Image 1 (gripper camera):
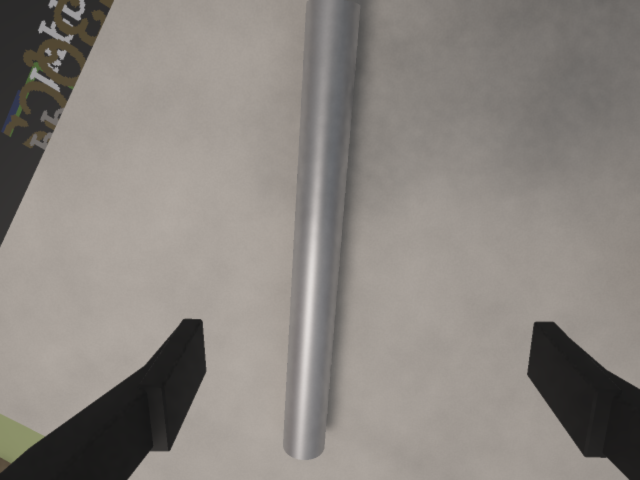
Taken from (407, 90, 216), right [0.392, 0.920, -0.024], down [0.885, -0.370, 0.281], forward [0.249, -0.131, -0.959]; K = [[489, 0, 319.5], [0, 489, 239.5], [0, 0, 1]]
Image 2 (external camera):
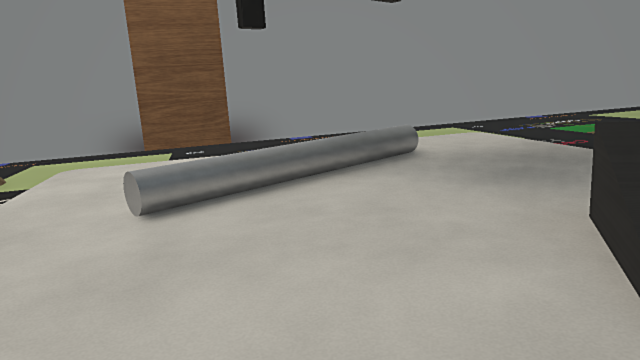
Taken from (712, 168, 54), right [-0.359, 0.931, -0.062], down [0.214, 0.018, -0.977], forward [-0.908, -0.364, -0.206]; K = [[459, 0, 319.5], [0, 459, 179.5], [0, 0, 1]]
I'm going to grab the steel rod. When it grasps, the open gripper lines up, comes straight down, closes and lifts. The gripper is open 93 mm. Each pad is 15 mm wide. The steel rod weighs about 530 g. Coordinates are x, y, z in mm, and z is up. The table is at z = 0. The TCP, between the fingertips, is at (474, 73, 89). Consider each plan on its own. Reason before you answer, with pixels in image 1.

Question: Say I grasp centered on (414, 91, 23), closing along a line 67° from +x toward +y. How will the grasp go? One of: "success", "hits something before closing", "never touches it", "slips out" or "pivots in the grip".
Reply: Open fingertips: (220, 114) and (464, 114)
Their height above the table: 23 mm
Way in: clear.
Between the pads: nothing. They close 3 mm short of it.
Answer: never touches it

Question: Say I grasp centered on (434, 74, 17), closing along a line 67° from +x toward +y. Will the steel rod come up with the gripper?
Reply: Open fingertips: (207, 177) and (435, 179)
Their height above the table: 17 mm
Way in: clear.
The fingers overlap it by 3 mm from their tips.
They meet a corner or a slope.
That's too steep for friction to hold.
Answer: No
